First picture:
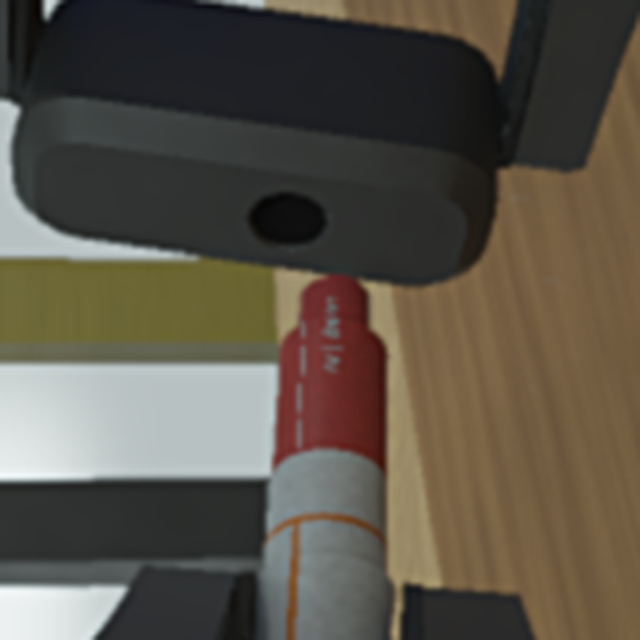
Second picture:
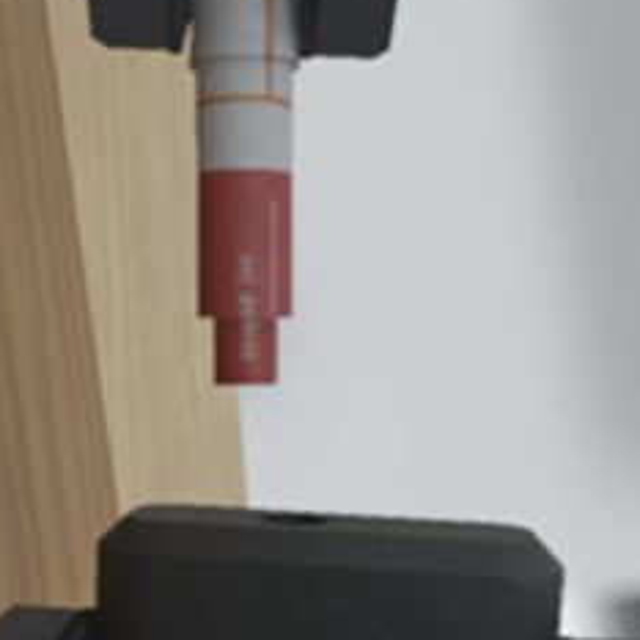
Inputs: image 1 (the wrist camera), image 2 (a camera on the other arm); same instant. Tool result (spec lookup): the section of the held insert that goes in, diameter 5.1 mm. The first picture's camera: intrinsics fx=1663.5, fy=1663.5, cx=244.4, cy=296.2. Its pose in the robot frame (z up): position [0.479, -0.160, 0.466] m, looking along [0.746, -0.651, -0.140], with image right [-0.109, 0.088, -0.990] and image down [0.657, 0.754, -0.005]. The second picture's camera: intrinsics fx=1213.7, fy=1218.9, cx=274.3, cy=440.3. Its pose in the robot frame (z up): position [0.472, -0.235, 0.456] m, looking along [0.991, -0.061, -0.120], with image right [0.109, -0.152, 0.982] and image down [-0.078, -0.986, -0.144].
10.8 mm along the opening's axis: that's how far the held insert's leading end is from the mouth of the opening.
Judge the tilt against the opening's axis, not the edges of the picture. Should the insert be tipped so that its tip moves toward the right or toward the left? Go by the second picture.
Its tip should move toward the left.
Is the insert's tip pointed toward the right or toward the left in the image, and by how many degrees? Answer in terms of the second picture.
Toward the right, 3°
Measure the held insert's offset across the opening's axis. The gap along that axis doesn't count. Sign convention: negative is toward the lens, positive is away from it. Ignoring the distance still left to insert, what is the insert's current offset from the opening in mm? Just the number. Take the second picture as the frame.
-3.8
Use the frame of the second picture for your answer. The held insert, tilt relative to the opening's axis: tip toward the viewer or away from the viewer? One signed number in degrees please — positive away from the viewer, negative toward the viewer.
0
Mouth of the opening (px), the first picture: [288, 222]
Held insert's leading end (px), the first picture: [335, 298]
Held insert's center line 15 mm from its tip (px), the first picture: [329, 471]
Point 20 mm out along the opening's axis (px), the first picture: [261, 429]
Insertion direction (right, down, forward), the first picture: [0.11, -0.74, 0.67]
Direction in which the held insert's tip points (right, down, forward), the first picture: [0.06, -0.74, 0.67]
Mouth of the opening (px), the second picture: [292, 518]
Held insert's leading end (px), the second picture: [245, 385]
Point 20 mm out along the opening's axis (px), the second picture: [304, 271]
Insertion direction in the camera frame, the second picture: [-0.05, 1.00, 0.08]
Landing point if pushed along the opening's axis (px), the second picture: [239, 523]
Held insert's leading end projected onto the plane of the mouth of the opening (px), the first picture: [346, 191]
